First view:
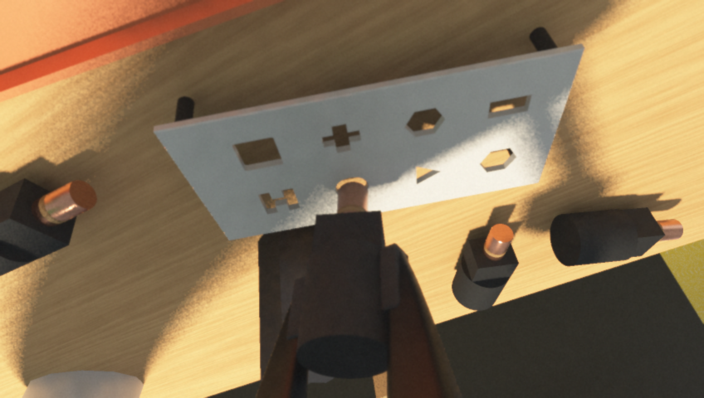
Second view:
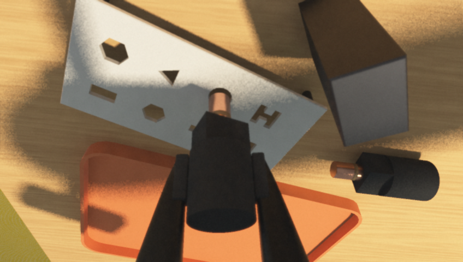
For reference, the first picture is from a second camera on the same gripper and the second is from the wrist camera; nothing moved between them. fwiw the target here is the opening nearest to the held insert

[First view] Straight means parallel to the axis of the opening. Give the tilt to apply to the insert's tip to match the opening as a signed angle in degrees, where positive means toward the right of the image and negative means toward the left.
-9°

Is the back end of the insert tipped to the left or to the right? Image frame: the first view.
left

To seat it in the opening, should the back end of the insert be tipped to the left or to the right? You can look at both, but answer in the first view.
right

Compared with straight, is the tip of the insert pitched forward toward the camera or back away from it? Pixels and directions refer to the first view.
The tip is pitched back away from the camera.

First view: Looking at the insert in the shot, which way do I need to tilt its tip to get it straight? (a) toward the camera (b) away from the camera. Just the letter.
a

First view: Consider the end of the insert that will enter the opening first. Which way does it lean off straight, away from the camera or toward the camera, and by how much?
Away from the camera, 8°
